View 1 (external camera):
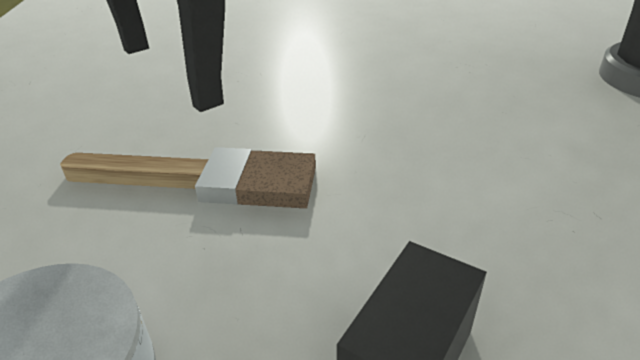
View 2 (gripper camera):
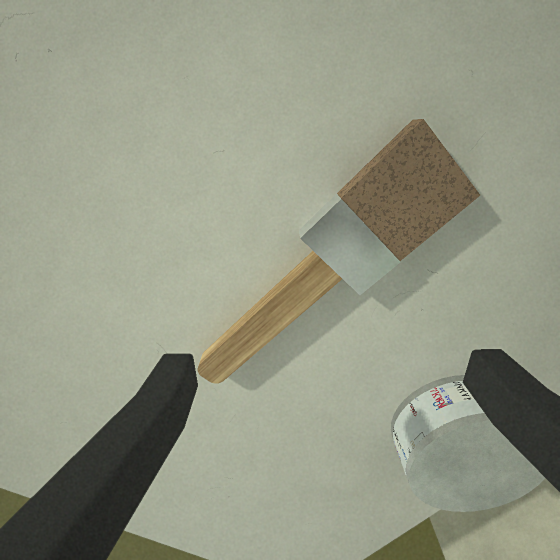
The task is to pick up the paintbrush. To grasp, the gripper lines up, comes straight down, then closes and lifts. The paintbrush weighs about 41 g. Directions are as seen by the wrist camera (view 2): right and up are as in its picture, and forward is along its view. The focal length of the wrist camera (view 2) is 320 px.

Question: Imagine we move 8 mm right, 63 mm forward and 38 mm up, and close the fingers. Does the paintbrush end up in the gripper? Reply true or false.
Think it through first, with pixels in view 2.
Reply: Open fingertips: [242, 264] and [411, 261]
Their height above the table: 5 mm
Way in: clear.
The fingers overlap it by 8 mm from their tips.
Width at the pads: 52 mm
Once gripped, the pads press on it about 20° from head-on.
Weight: about 41 g
Center of mass: [331, 261], 8 mm horizontally from the middle of where it's gripped
The pads can hold that.
Answer: true

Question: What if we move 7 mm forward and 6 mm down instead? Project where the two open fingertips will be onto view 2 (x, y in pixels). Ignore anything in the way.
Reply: [201, 382] and [454, 379]

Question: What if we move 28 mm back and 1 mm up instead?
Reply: [164, 402] and [536, 397]

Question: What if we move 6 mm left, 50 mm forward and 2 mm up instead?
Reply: [211, 337] and [394, 335]

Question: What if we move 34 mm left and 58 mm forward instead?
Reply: [158, 338] and [331, 336]

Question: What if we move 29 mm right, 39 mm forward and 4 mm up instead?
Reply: [282, 337] and [480, 335]

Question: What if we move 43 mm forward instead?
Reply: [220, 344] and [411, 341]

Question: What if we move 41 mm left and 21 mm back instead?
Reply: [15, 394] and [355, 390]
